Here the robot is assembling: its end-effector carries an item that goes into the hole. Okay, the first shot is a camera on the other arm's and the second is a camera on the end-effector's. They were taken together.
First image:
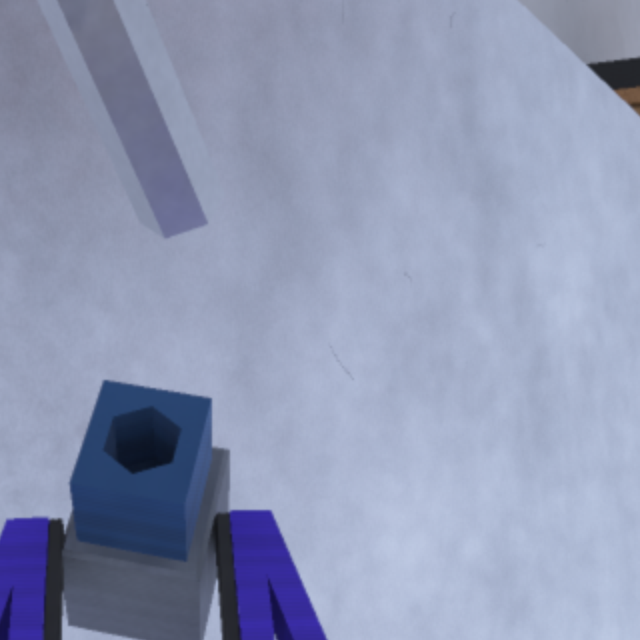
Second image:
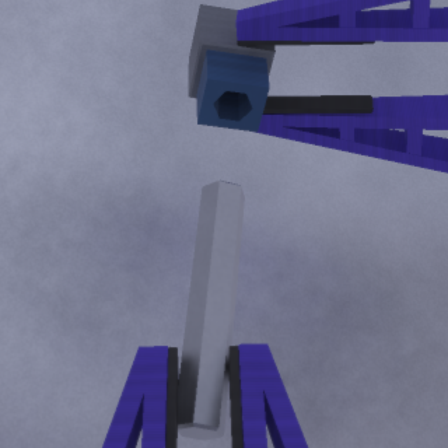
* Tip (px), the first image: [184, 212]
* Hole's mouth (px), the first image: [142, 439]
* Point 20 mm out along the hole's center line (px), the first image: [132, 296]
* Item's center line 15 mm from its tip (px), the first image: [118, 60]
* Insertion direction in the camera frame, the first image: [0.01, 0.76, 0.65]
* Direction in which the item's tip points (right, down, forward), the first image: [0.32, 0.79, 0.52]
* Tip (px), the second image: [223, 189]
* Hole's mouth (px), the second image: [232, 106]
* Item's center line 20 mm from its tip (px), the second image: [211, 310]
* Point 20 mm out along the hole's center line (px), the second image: [236, 178]
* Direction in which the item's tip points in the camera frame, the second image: [0.08, -0.80, 0.60]
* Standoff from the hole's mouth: 27 mm
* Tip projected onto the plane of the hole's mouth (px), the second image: [220, 87]
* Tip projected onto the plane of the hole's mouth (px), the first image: [189, 418]
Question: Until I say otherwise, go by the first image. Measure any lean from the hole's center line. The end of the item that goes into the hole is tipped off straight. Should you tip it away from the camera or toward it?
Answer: away
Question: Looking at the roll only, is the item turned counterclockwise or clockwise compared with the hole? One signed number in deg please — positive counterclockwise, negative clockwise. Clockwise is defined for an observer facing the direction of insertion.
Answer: -9
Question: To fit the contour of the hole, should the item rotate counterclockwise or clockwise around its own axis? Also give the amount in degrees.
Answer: 9° counterclockwise
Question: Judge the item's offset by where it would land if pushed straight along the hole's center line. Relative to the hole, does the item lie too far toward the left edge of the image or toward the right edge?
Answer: It lies too far toward the right edge.
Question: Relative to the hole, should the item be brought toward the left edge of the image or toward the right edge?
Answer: It should be brought toward the left edge.
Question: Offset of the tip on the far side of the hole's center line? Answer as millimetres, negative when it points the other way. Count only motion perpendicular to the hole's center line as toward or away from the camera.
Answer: 2
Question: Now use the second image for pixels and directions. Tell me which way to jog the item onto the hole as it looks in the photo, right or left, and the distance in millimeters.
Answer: Right, 2 millimeters
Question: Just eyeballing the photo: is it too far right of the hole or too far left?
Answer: It's too far left.
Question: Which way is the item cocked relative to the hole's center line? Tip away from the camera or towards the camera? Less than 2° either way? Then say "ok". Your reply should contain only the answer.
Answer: Towards
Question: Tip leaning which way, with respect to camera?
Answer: Toward the camera.
